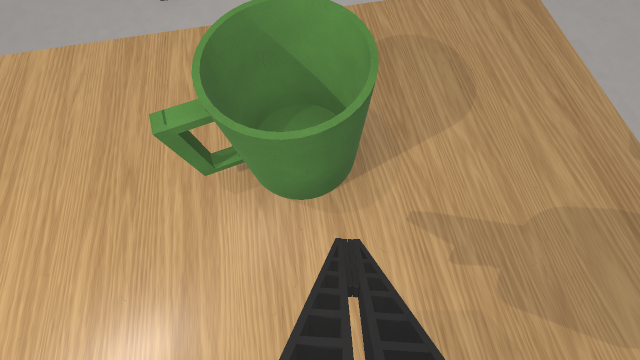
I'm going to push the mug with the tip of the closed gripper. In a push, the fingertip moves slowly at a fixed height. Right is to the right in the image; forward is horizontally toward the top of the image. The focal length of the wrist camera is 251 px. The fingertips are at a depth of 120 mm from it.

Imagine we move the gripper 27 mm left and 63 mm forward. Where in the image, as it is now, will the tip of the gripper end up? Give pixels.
[296, 128]

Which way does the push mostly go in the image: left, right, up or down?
up

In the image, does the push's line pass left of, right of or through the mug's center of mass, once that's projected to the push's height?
Through it

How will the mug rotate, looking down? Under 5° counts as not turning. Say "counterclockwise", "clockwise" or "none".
none

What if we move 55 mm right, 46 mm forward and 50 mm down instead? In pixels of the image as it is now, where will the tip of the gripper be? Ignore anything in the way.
[415, 185]

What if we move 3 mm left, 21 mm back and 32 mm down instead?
[338, 287]
